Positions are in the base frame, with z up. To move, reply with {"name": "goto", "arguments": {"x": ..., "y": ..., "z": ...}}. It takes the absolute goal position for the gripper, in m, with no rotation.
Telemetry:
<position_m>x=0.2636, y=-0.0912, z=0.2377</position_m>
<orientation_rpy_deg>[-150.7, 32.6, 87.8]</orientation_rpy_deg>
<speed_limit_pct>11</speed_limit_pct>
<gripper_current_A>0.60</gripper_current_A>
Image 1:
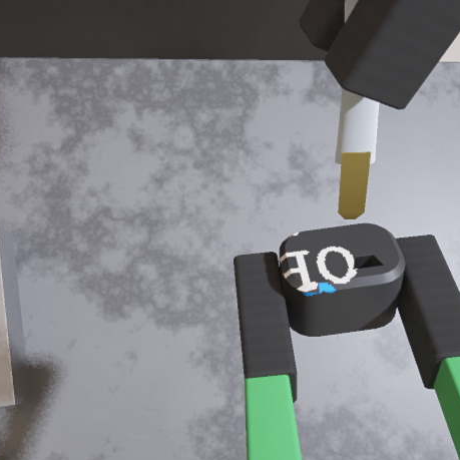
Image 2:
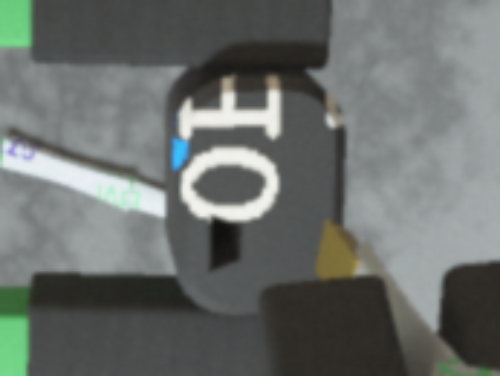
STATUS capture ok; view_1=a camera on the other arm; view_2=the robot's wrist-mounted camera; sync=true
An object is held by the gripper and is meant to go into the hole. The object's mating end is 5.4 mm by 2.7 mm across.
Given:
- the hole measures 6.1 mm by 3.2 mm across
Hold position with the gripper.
{"name": "goto", "arguments": {"x": 0.2636, "y": -0.0912, "z": 0.2377}}
